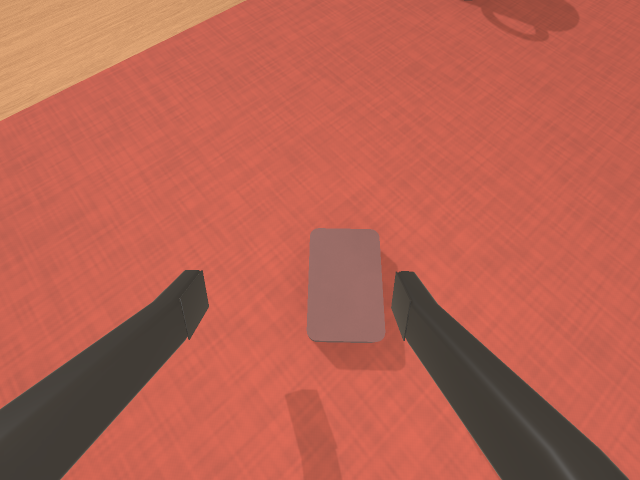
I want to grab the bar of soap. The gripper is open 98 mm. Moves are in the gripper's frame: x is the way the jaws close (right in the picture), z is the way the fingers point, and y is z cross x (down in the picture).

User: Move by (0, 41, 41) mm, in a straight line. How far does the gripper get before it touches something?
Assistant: About 41 mm

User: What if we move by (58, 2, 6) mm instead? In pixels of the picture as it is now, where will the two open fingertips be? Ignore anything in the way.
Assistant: (317, 286) and (496, 287)

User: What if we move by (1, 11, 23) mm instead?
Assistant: (224, 284) and (384, 285)
